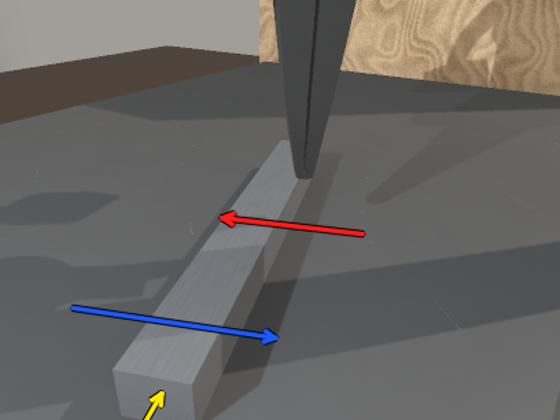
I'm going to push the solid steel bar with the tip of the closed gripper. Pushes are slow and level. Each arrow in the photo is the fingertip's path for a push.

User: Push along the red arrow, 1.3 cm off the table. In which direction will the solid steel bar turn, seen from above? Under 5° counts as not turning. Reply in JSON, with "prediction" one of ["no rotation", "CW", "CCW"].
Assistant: {"prediction": "CCW"}
